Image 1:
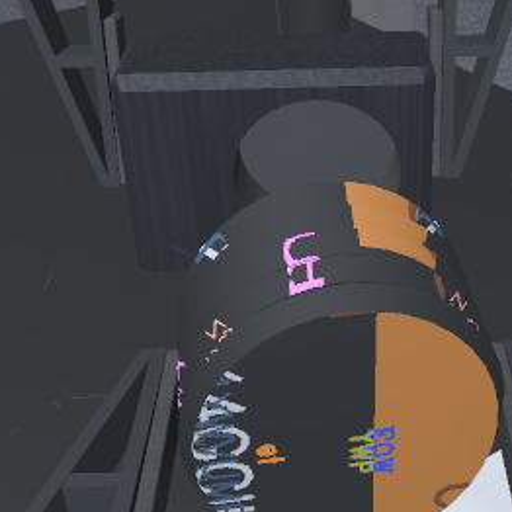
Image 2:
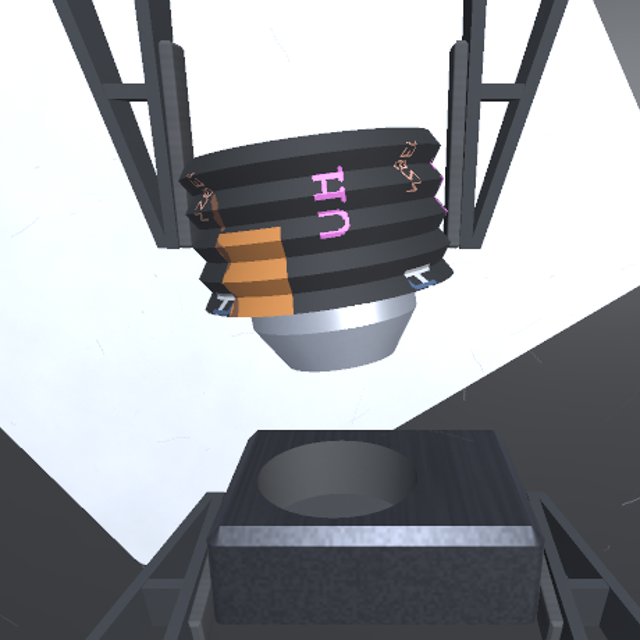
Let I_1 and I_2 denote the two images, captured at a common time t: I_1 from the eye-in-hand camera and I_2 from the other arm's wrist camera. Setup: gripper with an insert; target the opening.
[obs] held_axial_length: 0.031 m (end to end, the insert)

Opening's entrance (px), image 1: (317, 175)
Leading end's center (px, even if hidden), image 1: (311, 264)
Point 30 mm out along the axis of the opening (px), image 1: (317, 294)
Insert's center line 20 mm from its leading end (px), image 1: (332, 369)
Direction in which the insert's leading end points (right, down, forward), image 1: [-0.14, -0.57, 0.81]
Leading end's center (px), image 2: (341, 356)
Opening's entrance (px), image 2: (338, 474)
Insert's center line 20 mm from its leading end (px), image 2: (321, 228)
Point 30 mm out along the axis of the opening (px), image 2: (333, 298)
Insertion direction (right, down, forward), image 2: [0.00, 0.93, 0.36]
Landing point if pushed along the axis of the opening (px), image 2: (343, 467)
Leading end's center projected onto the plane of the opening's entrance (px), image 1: (312, 190)
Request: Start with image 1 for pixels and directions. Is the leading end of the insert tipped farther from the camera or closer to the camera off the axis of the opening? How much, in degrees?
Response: 4.1 degrees closer
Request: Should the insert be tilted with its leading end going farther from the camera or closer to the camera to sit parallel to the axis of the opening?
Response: Farther
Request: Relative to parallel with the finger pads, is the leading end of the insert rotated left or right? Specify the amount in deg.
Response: 7.7 degrees left
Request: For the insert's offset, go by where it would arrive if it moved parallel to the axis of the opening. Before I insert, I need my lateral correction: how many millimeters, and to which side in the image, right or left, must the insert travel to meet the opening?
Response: 1 mm, right
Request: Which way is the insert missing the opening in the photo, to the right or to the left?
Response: It's missing it to the left.
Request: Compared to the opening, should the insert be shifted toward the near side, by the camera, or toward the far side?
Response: Toward the near side, 3 mm.
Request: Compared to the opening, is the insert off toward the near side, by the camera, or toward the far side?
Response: Toward the far side, 3 mm.
